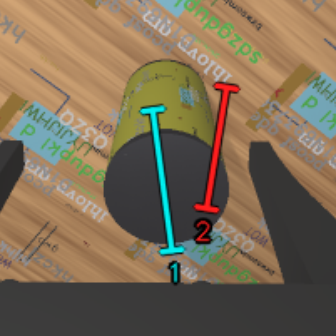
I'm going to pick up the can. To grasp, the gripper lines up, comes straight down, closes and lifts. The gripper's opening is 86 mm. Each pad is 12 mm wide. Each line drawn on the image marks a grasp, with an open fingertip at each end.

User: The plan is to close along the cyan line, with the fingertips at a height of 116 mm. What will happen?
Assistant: It's held firmly, and lifts cleanly.
